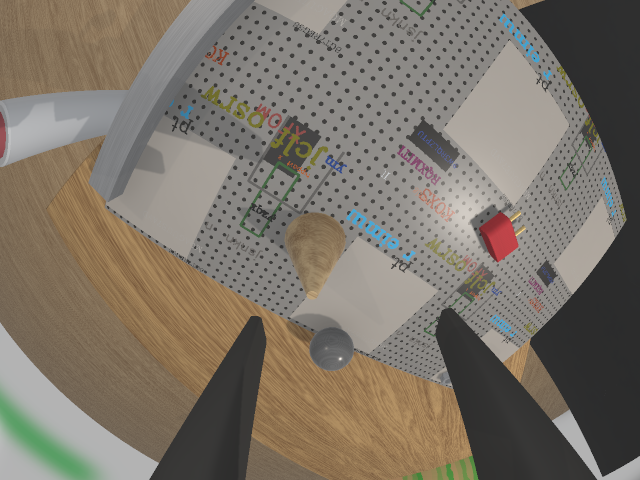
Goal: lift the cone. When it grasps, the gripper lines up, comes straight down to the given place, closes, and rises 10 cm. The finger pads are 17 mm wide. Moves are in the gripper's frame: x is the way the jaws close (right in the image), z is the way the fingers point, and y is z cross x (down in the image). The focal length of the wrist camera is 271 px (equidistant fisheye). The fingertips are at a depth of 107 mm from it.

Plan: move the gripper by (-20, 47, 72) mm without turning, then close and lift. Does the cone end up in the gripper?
No.

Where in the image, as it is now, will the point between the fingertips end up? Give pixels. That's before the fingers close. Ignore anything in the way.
(314, 304)

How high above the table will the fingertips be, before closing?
53 mm

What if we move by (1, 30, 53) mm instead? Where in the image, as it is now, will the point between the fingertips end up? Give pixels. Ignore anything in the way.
(346, 302)

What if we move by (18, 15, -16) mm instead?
(398, 376)

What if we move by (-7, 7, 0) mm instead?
(336, 340)

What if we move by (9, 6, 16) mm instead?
(369, 312)
